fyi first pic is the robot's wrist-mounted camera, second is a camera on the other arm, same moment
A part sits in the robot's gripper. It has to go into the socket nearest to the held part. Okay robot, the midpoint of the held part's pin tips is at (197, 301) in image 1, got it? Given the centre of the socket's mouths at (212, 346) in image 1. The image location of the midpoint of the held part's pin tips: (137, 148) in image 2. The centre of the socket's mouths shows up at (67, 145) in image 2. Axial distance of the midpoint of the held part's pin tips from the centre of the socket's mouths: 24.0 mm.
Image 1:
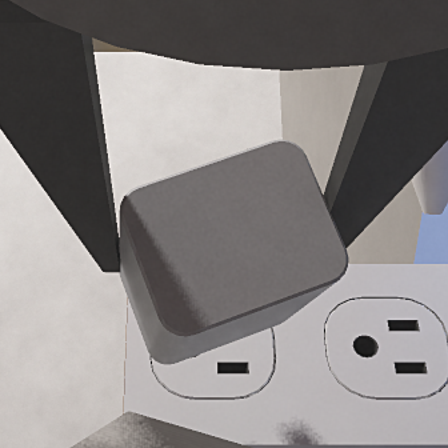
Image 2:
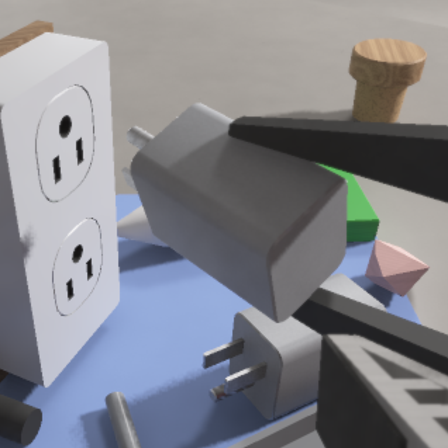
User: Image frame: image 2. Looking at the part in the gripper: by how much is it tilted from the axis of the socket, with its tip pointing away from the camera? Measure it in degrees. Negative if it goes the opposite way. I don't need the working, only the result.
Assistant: 15

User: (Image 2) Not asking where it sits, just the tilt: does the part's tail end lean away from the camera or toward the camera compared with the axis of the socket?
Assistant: toward

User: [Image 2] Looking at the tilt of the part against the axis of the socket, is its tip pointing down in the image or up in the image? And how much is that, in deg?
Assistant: 14 degrees up

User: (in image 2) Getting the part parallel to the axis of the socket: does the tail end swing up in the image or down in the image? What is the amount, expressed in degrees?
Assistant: 14 degrees up

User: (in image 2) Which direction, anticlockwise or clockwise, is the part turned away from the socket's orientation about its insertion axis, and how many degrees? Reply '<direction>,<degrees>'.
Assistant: anticlockwise,22

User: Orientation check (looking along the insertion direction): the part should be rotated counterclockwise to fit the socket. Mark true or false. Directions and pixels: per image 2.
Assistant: False

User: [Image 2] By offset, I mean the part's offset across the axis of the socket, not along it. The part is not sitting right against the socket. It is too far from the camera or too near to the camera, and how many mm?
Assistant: Too near to the camera, by 2.8 mm.

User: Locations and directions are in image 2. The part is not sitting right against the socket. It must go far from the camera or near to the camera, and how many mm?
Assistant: Far from the camera, by 2.8 mm.
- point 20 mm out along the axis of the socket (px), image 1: (216, 308)
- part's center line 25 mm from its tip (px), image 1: (210, 279)
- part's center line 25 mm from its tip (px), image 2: (200, 188)
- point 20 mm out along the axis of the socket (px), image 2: (125, 159)
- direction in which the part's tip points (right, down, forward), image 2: [-0.65, -0.53, 0.55]
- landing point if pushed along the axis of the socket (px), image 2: (64, 131)
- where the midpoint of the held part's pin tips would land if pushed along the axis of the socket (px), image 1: (195, 348)

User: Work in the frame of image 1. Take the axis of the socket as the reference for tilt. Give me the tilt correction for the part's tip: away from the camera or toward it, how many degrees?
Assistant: Toward the camera, 20°

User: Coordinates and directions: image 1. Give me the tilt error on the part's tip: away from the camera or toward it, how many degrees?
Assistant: Away from the camera, 20°

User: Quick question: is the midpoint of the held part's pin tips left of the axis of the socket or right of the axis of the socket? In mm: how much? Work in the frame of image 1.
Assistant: 4.5 mm left

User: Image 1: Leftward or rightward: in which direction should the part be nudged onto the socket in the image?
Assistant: Rightward
